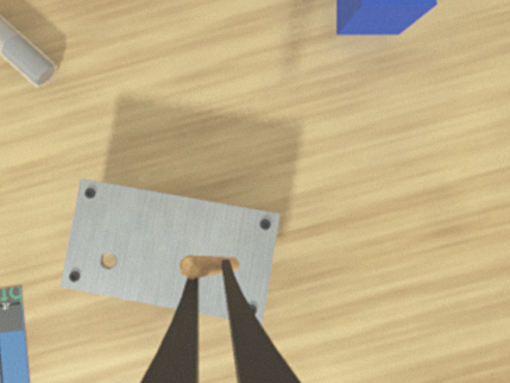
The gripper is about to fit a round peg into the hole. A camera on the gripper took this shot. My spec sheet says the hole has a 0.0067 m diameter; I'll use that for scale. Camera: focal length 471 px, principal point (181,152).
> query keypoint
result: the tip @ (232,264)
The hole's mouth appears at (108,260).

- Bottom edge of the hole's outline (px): (108,268)
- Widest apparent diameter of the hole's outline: 16 px
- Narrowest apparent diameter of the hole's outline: 15 px
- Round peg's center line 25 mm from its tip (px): (220,265)
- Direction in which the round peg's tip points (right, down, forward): [0.25, 0.22, 0.94]
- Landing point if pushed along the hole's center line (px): (228,253)

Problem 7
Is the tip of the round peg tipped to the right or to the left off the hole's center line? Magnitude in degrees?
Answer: 11.5 degrees right

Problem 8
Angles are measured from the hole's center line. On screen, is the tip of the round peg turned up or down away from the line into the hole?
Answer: down

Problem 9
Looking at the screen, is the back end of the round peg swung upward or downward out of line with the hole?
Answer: upward

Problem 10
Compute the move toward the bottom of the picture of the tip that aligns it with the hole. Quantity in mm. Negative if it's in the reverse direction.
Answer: 3.5

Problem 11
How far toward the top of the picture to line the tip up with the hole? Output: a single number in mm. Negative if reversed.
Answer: -3.5
